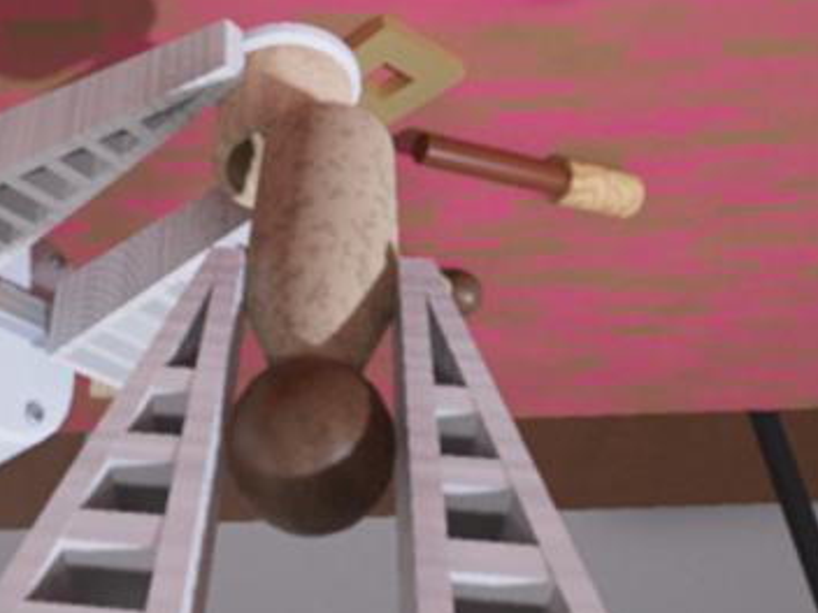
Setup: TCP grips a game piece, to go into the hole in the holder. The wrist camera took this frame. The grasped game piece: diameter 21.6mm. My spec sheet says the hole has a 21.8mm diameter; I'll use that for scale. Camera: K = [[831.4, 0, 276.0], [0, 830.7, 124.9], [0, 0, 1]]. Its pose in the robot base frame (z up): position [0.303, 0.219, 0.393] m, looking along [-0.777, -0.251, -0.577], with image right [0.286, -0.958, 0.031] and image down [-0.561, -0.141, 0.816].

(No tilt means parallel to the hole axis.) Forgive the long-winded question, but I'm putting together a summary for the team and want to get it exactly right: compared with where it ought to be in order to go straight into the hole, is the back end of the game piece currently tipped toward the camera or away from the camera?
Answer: Toward
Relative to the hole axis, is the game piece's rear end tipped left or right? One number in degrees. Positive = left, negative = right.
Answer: 5
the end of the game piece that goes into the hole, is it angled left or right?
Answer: right
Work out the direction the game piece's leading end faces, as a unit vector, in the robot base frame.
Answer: [-0.27, -0.20, -0.94]
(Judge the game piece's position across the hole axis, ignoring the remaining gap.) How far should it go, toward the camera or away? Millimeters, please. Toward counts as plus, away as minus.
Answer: -9.4 mm
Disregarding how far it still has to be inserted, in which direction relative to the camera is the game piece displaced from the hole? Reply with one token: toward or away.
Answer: toward
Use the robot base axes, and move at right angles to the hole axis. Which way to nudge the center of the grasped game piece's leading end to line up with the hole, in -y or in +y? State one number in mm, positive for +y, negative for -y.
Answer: 3.7
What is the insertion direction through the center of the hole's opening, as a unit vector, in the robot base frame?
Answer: [-0.12, -0.06, -0.99]
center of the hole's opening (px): (286, 170)
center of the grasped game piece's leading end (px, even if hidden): (327, 152)
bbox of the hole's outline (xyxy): [225, 128, 347, 207]
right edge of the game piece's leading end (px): (390, 153)
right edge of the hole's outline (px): (347, 167)
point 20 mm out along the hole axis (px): (287, 265)
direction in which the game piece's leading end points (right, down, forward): [0.09, -0.59, 0.80]
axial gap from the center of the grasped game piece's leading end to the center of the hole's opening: 4.4 mm
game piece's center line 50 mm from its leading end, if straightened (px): (347, 454)
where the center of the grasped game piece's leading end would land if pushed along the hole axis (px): (326, 132)
